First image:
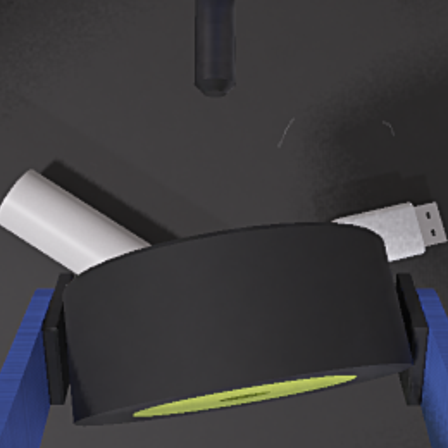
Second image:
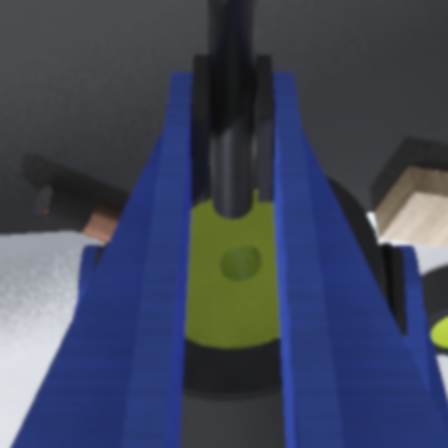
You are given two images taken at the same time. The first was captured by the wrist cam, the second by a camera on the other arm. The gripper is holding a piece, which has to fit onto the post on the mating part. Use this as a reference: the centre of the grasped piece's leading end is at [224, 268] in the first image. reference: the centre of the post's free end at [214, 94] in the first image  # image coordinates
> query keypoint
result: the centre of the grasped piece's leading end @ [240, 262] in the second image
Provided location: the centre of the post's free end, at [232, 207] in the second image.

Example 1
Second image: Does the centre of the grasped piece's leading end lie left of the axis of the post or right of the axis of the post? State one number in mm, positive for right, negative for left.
2

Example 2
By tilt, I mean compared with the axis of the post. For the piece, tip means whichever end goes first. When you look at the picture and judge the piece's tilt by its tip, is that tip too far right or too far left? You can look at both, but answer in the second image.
The tip is too far left.

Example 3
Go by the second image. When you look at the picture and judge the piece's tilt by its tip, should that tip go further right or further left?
The tip should go further right.

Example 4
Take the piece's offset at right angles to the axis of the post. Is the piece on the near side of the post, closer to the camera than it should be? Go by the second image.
No

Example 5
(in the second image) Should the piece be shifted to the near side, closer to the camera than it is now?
Yes

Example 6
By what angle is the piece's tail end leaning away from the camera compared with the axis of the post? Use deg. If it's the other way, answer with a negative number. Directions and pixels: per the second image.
-5.4

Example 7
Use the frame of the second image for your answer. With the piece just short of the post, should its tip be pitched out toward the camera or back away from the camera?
Out toward the camera

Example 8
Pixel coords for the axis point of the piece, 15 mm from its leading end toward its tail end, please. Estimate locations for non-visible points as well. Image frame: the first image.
[239, 359]

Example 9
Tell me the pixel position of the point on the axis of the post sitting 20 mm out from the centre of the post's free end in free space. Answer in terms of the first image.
[214, 210]

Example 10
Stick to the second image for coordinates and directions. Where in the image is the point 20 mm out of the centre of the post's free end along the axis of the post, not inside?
[232, 277]

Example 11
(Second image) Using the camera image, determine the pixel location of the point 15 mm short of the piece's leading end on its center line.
[252, 312]

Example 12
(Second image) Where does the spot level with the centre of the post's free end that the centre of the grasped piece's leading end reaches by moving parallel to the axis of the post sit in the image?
[241, 165]

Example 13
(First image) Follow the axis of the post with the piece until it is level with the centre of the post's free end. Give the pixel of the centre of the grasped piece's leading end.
[224, 108]

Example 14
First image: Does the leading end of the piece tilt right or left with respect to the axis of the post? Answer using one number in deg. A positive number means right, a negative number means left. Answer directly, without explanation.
-9.1

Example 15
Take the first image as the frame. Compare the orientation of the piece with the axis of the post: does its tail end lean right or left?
right
